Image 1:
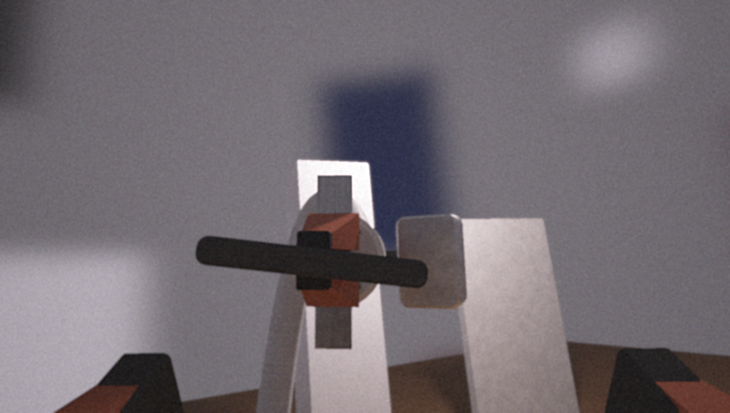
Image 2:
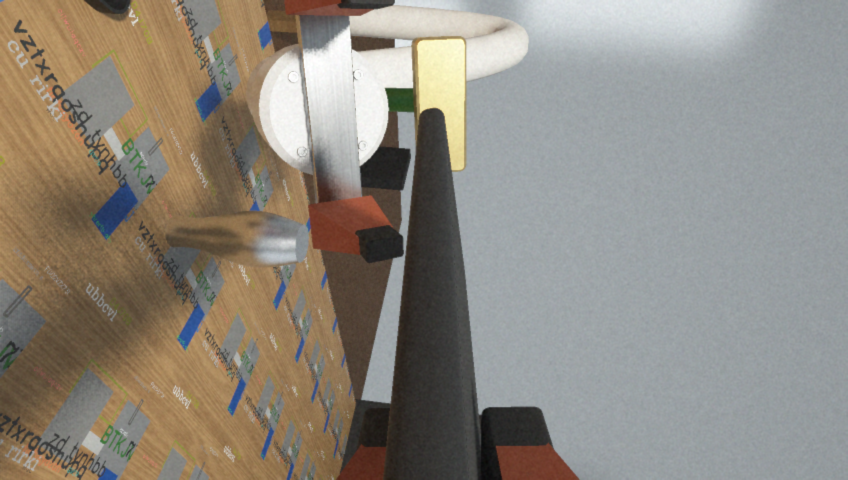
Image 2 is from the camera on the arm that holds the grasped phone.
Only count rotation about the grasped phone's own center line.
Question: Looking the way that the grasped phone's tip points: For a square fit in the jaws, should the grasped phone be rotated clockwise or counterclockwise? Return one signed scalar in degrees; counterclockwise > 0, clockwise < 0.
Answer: -7
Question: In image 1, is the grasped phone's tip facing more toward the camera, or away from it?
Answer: toward
